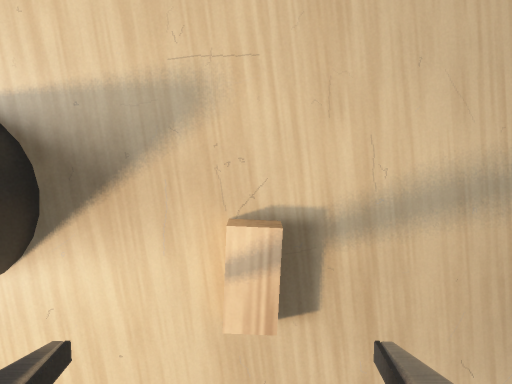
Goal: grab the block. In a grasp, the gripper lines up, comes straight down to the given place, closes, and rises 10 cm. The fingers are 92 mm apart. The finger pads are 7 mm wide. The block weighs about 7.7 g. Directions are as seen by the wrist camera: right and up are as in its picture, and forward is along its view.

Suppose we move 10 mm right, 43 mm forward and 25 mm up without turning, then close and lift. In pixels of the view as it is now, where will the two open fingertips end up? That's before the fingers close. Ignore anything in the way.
(143, 249) and (369, 249)

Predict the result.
It's held firmly, and lifts cleanly.

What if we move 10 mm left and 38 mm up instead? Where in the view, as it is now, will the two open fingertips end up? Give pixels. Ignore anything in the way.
(40, 224) and (342, 224)

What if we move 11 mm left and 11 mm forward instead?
(54, 337) and (332, 338)

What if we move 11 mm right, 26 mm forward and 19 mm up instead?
(133, 272) and (384, 272)

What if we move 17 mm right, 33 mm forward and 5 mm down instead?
(153, 331) and (393, 332)

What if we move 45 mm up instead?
(71, 201) and (373, 201)

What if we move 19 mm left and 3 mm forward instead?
(15, 346) and (309, 346)

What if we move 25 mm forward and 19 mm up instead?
(101, 271) and (354, 271)

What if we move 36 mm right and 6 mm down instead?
(189, 369) and (491, 369)
